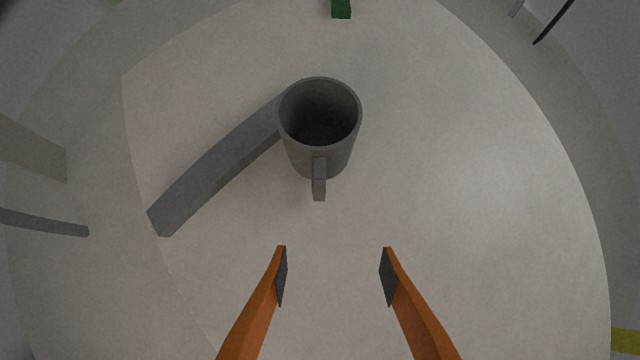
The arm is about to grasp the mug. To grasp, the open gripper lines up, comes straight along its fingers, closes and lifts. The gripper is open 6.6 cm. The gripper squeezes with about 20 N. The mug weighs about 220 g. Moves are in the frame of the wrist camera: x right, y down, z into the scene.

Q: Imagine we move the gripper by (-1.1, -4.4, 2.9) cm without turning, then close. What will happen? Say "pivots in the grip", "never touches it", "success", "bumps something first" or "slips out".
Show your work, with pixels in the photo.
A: Open fingertips: (277, 192) and (360, 194)
Their height above the table: 8.2 cm
Way in: clear.
Between the pads: nothing. They close 0.4 cm short of it.
Answer: never touches it
